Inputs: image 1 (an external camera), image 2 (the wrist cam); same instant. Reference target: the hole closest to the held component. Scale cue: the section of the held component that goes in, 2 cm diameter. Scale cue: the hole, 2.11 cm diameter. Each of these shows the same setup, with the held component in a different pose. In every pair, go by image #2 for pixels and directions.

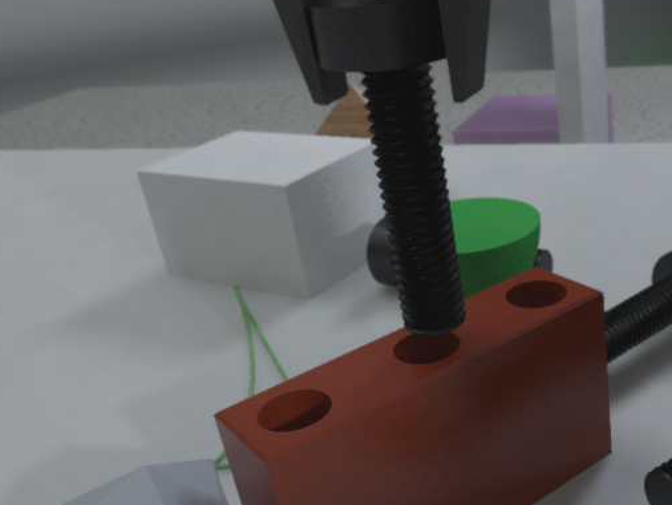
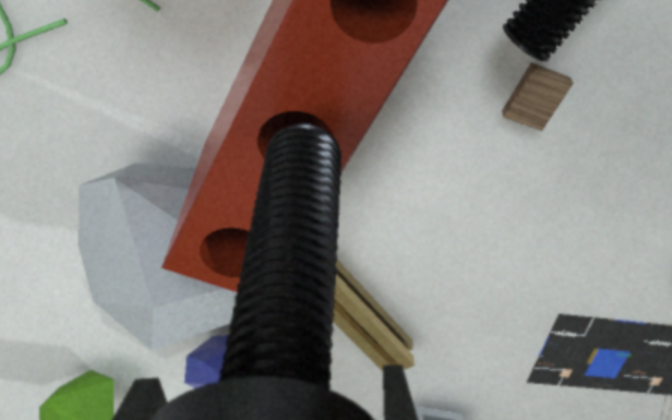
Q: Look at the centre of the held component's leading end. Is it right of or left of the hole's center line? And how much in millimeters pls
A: Right, 2.5 mm

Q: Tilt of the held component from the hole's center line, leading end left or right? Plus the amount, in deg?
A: 0°
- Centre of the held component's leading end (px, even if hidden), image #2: [304, 153]
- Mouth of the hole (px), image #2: [296, 143]
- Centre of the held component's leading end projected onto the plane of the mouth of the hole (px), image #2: [306, 135]

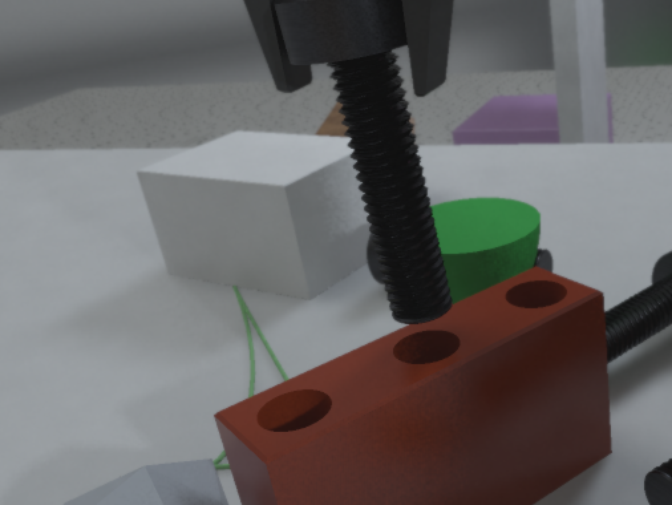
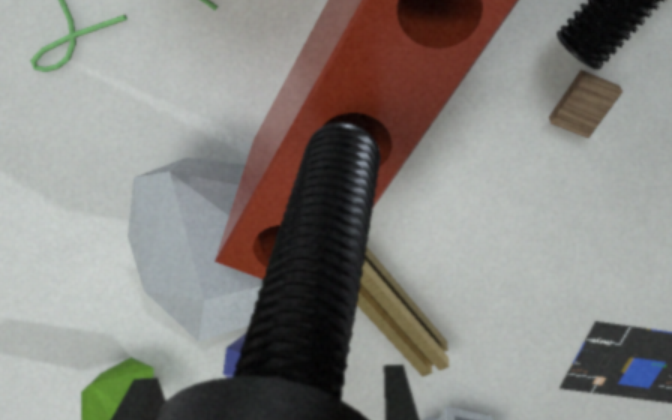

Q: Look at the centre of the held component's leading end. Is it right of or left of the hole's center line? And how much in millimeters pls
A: Left, 2.6 mm

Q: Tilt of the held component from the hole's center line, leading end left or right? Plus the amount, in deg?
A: Right, 4°
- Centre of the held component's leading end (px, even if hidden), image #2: [343, 152]
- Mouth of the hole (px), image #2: [354, 144]
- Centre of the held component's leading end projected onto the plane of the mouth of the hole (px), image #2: [346, 130]
